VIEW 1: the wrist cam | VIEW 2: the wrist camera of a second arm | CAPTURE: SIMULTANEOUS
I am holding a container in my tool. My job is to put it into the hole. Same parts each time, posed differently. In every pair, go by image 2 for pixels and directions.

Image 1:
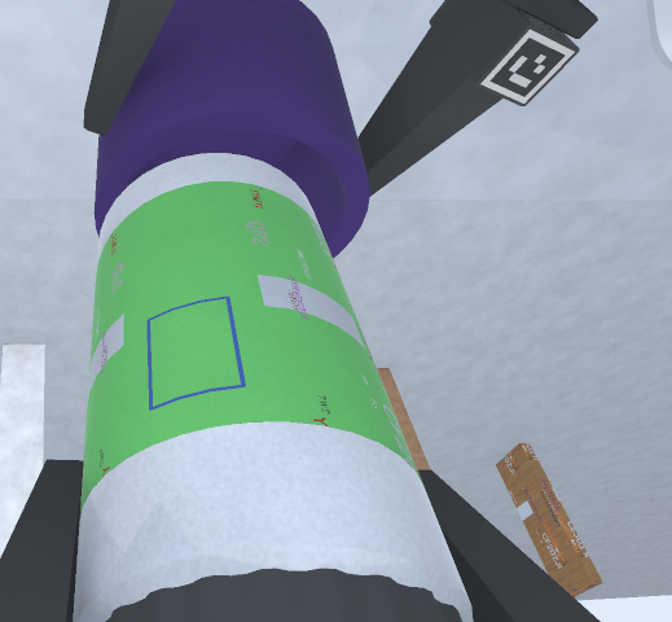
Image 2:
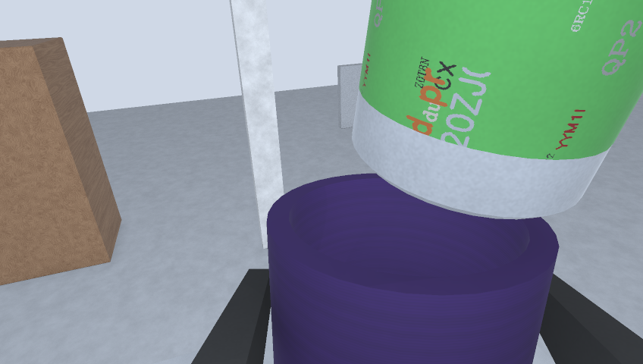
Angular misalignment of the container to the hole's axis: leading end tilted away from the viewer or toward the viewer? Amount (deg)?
away, 12 degrees

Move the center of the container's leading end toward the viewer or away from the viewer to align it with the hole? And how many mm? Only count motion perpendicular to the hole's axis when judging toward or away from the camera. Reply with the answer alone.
away, 2 mm

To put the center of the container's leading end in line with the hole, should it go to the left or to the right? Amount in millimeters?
left, 13 mm

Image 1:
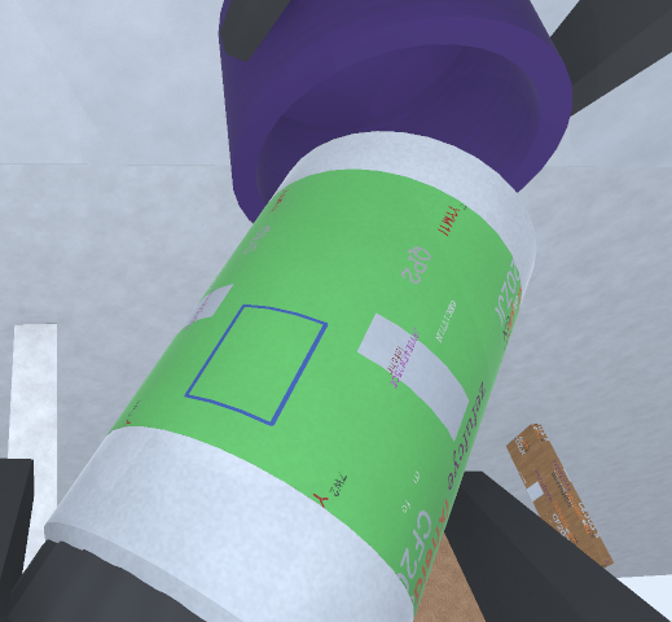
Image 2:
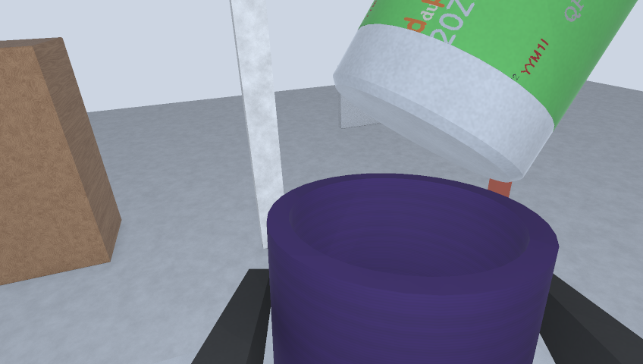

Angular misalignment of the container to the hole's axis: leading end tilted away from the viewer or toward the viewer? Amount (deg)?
toward, 18 degrees

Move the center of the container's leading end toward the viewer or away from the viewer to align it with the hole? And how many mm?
toward, 2 mm

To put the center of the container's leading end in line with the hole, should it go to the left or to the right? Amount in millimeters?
left, 3 mm

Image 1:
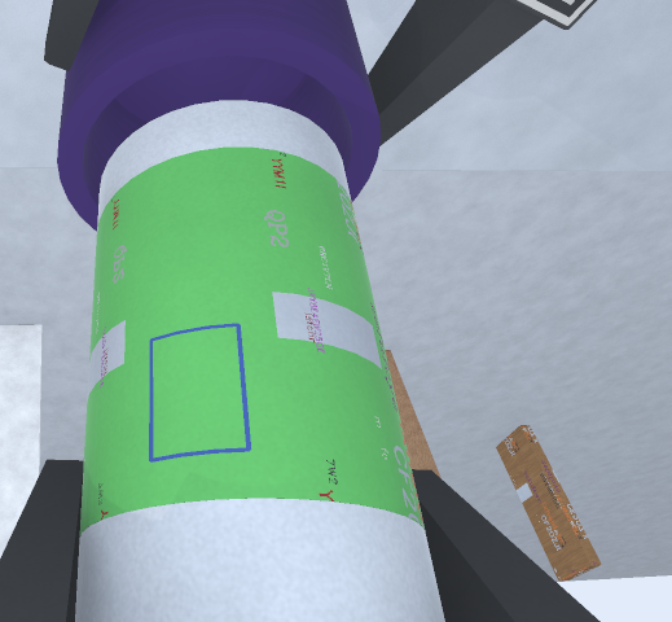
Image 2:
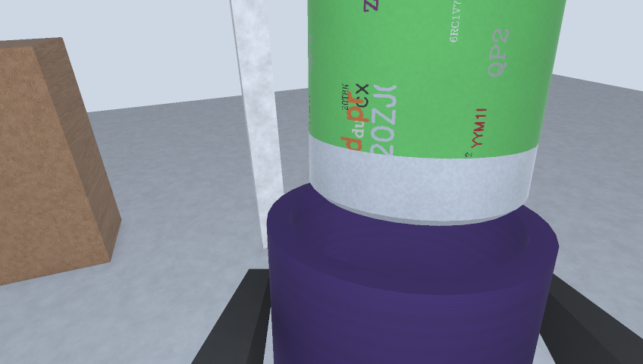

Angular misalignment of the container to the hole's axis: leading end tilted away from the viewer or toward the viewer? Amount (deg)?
0 degrees

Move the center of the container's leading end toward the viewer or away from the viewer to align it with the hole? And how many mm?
away, 3 mm

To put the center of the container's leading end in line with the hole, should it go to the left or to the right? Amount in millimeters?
left, 2 mm

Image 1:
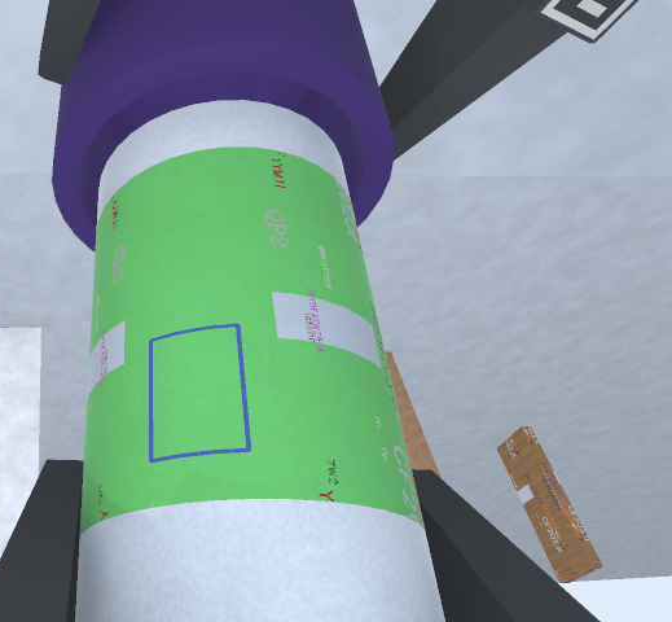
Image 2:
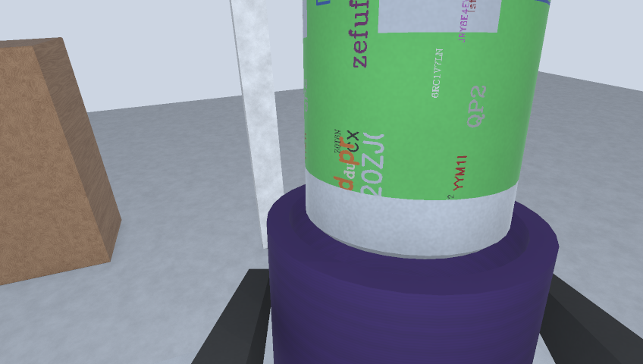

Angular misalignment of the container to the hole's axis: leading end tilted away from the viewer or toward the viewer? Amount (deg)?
0 degrees

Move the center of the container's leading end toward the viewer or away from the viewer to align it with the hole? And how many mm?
0 mm

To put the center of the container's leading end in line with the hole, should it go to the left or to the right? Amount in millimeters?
0 mm

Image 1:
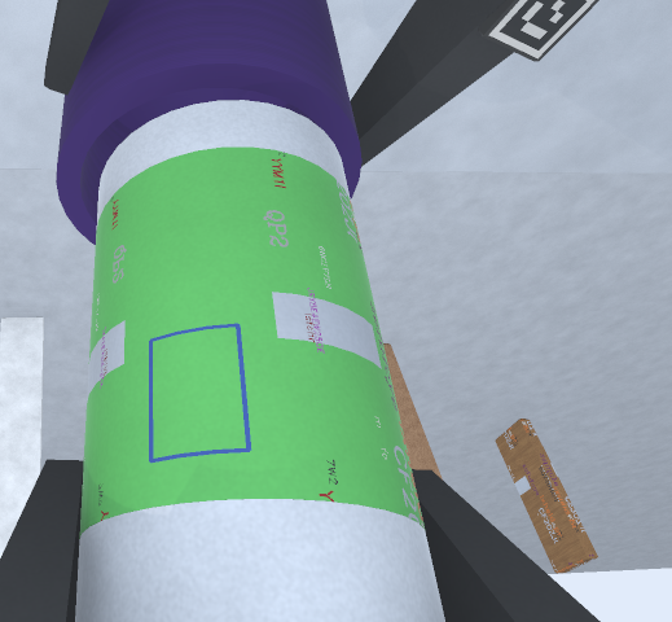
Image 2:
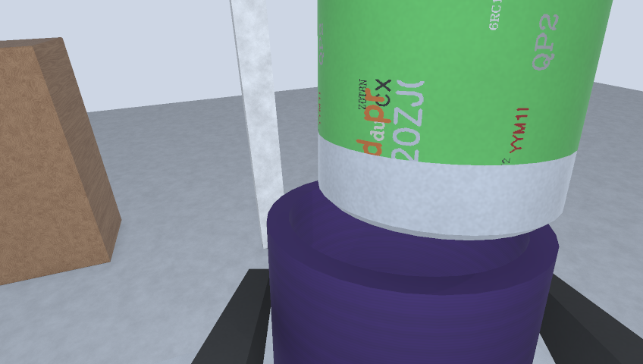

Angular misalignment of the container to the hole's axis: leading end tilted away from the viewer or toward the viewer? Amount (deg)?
away, 1 degree

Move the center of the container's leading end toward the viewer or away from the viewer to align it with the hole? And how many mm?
away, 11 mm

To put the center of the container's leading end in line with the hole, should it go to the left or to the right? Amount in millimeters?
left, 7 mm

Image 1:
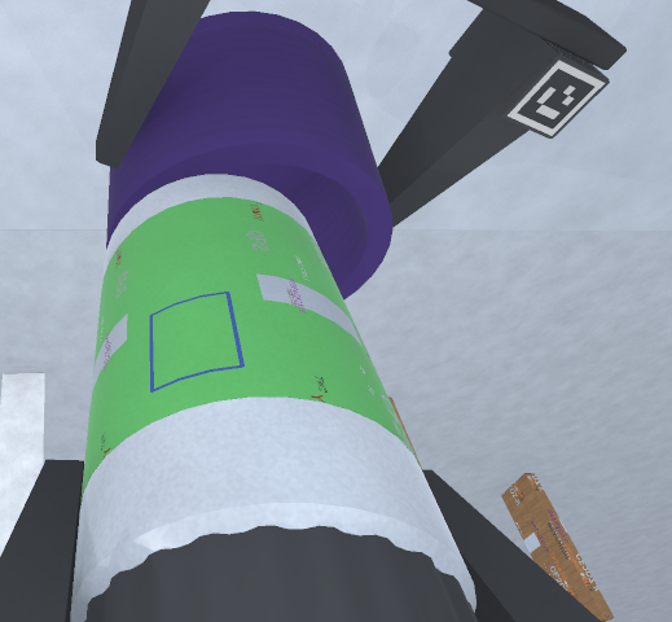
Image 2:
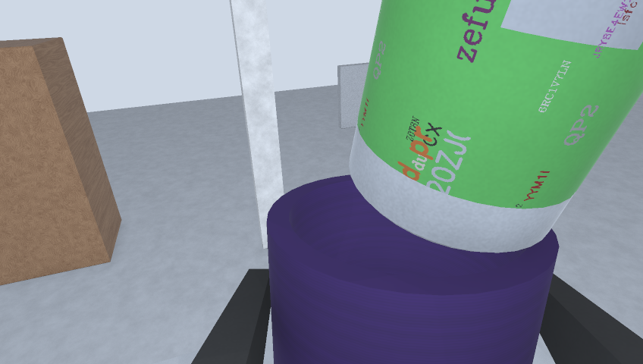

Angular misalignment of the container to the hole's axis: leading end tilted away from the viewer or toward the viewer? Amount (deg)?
away, 15 degrees

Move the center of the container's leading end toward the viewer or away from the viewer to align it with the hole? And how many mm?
toward, 4 mm

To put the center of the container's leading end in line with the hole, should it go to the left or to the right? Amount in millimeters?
left, 11 mm
